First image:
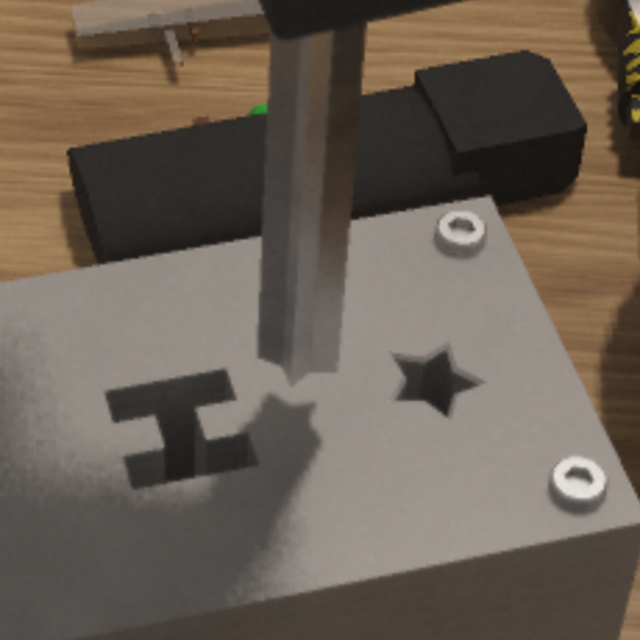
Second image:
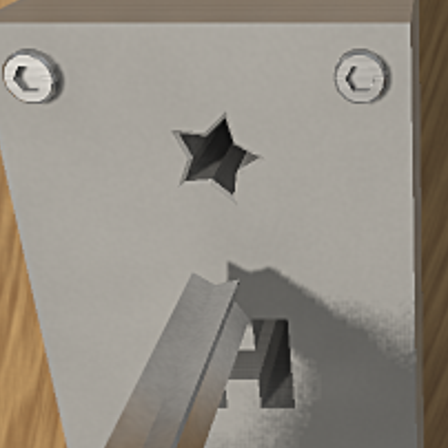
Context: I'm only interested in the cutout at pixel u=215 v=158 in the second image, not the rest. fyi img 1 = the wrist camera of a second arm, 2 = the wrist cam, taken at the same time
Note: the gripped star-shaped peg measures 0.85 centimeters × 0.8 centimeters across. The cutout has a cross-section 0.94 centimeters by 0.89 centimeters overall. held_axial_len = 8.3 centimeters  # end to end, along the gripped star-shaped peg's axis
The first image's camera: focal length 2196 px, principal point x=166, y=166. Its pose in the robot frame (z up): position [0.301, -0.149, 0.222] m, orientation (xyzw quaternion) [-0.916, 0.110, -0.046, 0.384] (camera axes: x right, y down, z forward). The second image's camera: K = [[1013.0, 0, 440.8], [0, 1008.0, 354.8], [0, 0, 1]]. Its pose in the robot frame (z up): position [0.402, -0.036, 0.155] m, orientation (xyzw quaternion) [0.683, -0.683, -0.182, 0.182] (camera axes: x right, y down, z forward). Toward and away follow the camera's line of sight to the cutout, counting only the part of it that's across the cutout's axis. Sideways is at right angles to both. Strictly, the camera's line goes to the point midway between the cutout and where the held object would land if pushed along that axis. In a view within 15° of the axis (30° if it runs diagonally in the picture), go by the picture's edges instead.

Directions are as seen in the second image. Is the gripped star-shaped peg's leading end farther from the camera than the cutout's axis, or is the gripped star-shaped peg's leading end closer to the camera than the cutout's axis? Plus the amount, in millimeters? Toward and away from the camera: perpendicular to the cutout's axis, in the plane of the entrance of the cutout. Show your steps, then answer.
The second image: tip at x=214, y=301, cutout at x=215, y=158
The first image: tip at x=299, y=358, cutout at x=432, y=379
Let g be the gap along the axis, d the offset away from the second image's camera, and s the offset to the right in the second image
s ≈ 7.0 mm
In the second image it looks 14.3 mm out along the axis: 0.38 g + 0.92 d - 0.07 s = 14.3
In the first image it looks 0.2 mm out along the axis: 0.65 g + 0.07 d - 0.76 s = 0.2
Solving: g = 7.1 mm, d = 13.2 mm
So: Farther, 13.2 mm
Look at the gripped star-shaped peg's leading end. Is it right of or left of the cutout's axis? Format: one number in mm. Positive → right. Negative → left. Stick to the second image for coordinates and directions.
+7.0
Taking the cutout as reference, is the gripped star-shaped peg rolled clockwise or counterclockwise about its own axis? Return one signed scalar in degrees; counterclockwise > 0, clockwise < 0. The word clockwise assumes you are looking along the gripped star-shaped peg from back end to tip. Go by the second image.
-28
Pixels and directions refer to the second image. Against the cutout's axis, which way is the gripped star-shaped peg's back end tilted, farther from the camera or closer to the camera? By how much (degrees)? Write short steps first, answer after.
Tip at x=214, y=301
20 mm back along its center line: x=175, y=392
If it were straight, that would be at x=175, y=392
The difference has a component of 0.0 px closer to the camera
At about 8.38 px/mm, that's 0.0 / 8.38 = 0.0 mm
Its back end leans asin(0.0 / 20) = 0° that way
So: 0 deg
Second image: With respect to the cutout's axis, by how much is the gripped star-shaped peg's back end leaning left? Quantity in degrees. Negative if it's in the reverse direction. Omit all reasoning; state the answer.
0
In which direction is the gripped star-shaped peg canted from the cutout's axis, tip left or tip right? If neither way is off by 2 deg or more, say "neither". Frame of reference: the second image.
neither
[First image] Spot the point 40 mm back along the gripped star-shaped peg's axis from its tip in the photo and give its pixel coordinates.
x=318, y=67
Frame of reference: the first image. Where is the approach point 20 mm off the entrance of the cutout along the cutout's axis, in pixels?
x=449, y=249
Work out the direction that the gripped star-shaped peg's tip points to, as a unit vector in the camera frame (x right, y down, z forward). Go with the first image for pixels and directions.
[0.00, 0.71, 0.70]
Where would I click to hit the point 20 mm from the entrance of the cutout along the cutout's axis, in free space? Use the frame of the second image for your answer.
x=176, y=225
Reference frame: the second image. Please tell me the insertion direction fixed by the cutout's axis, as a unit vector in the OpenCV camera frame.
[0.00, -0.50, 0.87]
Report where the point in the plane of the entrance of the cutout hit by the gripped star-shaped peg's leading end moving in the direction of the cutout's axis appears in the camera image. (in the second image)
x=225, y=275
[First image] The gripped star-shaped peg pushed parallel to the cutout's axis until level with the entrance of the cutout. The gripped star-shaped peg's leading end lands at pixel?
x=296, y=402
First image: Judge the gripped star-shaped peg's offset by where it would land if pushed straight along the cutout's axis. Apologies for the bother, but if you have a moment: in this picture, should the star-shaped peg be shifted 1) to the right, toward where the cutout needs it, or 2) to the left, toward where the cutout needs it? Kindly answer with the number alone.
1
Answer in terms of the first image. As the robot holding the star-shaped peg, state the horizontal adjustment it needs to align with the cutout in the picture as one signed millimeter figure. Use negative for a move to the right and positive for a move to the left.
-14.0 mm
